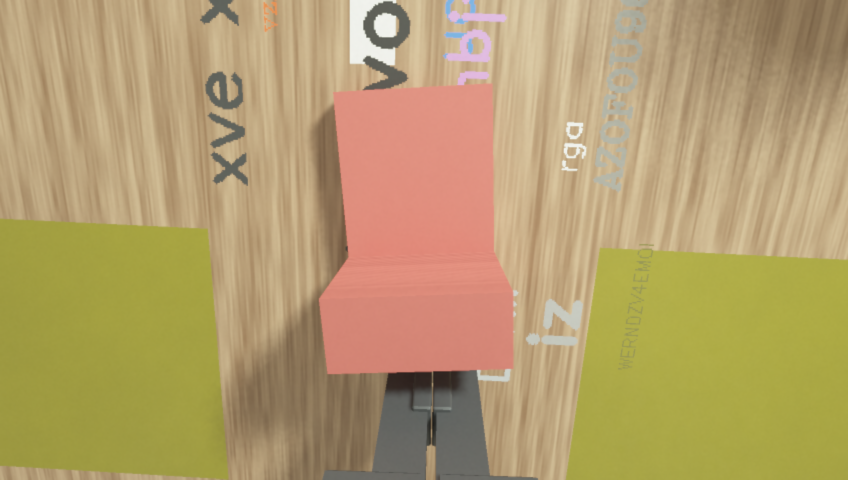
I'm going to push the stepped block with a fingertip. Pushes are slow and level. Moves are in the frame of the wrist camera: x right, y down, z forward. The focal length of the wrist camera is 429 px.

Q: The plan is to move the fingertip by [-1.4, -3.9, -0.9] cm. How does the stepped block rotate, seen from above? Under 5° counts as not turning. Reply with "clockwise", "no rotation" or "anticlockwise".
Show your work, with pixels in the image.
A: The push goes from [433, 359] to [390, 249].
In the image, it goes mostly up.
The center of mass is at [419, 255]. Projected to the push's height, it's at [420, 250].
The push's line passes left of the center of mass.
Pushing up, left of the center of mass, turns it clockwise.
Answer: clockwise
